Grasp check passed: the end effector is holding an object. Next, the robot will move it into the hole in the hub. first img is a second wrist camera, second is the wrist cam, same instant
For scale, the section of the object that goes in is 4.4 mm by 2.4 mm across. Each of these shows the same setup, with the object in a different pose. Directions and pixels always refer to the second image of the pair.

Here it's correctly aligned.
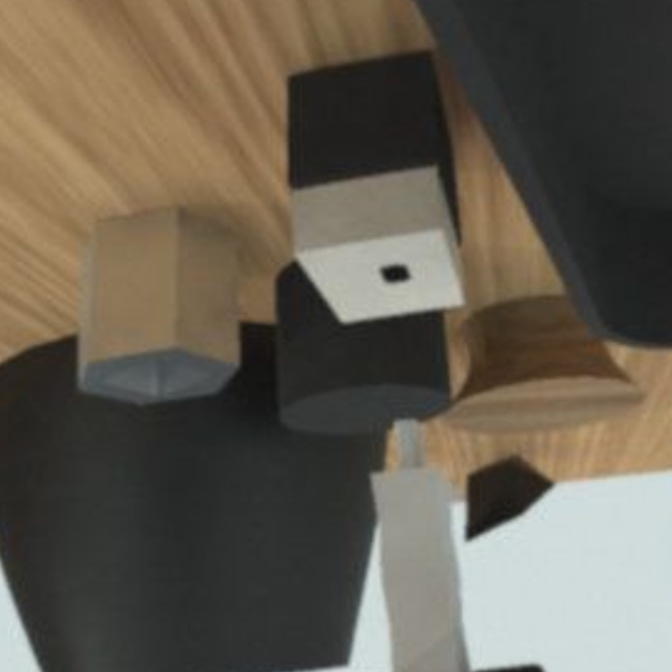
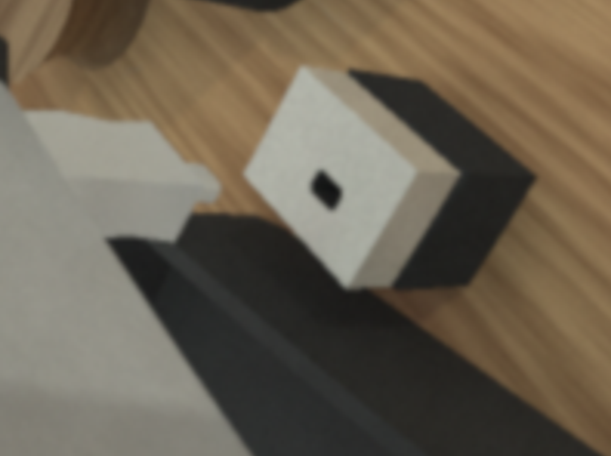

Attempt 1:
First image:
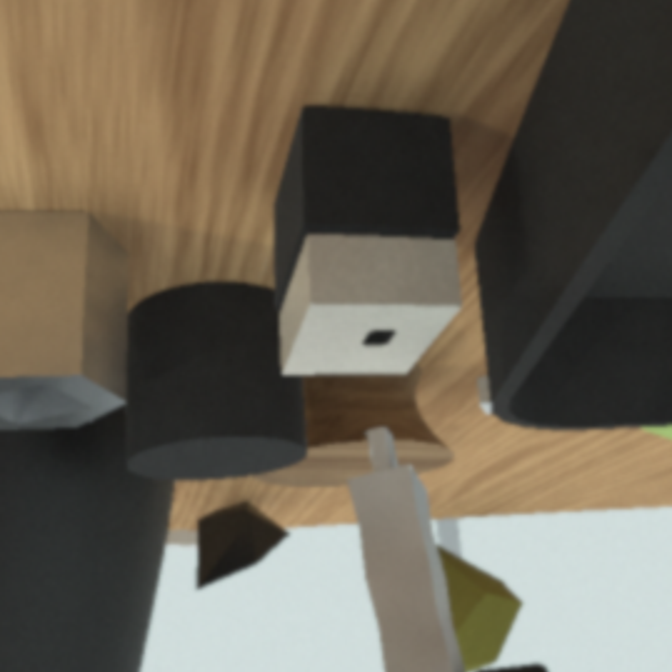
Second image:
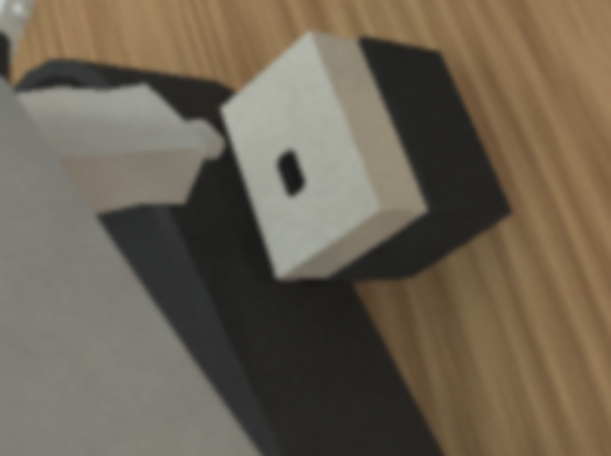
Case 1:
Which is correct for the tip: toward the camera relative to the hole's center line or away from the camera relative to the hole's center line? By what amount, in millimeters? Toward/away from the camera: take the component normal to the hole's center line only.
2.1 mm away
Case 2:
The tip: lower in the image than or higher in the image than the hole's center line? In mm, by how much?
2.9 mm higher
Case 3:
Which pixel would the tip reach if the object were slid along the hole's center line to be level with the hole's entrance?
(279, 145)

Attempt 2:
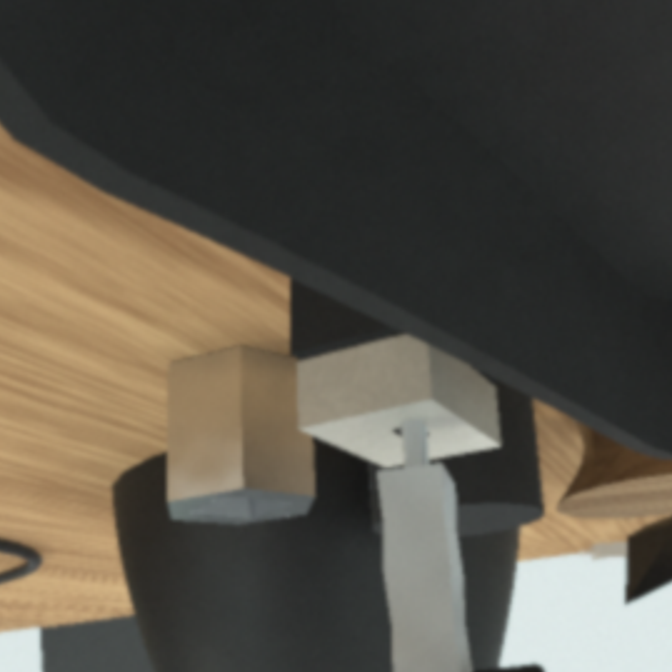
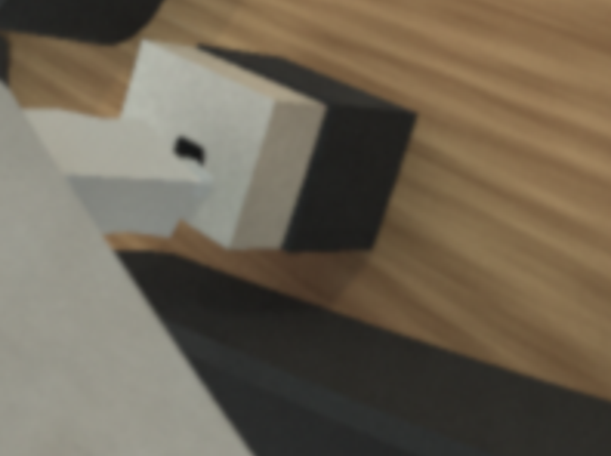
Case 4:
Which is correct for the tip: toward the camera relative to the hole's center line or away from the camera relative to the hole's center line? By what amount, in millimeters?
2.1 mm toward
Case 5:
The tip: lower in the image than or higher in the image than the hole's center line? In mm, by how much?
2.4 mm lower
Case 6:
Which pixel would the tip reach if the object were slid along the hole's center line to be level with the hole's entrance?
(200, 178)
